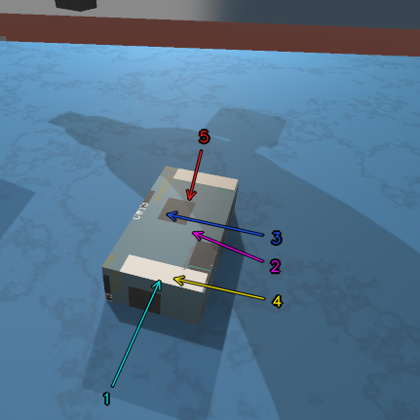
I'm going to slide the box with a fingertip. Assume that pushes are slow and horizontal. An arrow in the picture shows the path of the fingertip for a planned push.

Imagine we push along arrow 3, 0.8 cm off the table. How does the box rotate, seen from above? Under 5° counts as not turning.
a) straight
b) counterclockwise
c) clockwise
b
